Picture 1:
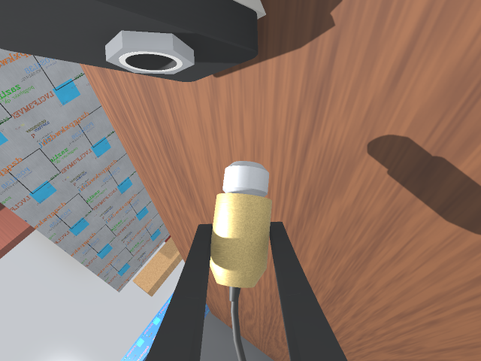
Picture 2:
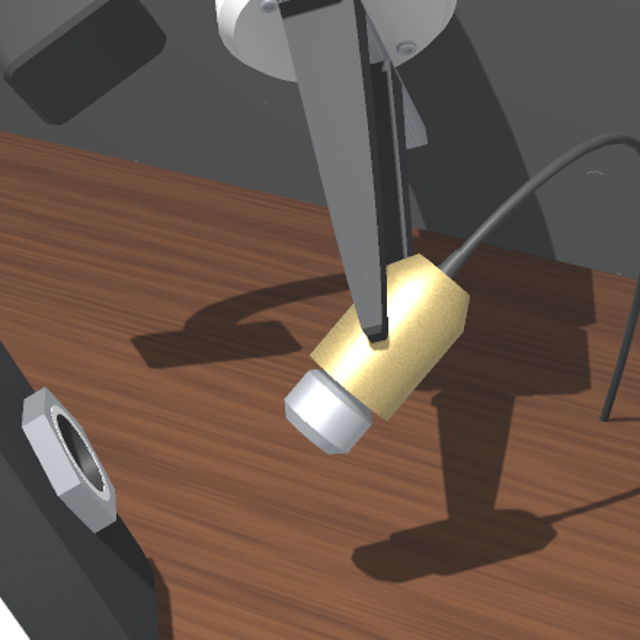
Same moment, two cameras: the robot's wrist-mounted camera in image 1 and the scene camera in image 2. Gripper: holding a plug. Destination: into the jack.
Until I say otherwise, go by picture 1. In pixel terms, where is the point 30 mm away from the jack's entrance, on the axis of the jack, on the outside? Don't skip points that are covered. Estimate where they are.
[156, 141]
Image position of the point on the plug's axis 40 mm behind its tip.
[237, 264]
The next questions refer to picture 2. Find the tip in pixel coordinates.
[307, 435]
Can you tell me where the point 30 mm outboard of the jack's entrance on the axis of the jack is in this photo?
[201, 380]
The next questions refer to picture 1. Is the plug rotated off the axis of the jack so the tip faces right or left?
right
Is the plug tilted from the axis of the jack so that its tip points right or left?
right
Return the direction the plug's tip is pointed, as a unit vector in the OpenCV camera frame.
[0.11, -0.97, 0.21]
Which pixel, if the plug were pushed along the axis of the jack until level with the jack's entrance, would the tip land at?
[244, 65]
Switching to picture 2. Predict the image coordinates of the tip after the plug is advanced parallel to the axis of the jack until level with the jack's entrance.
[152, 526]
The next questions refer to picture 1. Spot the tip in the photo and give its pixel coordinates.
[247, 165]
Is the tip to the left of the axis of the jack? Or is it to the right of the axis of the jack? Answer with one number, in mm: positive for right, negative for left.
36.3
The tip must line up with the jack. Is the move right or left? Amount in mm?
left, 36.3 mm
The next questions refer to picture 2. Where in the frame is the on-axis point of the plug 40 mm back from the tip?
[423, 299]
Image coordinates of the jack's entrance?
[80, 452]
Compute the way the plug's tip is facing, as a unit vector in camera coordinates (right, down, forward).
[-0.65, 0.76, 0.03]
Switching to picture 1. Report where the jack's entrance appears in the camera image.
[151, 62]
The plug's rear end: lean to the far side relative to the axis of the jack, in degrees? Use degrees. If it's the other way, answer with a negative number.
-16
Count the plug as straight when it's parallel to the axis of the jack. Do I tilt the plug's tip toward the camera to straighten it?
Yes.
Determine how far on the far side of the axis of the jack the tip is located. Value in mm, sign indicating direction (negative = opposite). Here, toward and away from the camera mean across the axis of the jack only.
1.9
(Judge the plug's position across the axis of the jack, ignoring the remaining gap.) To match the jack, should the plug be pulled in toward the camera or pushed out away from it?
Pulled in
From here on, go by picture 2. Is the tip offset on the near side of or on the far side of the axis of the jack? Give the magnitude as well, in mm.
far side, 29.1 mm
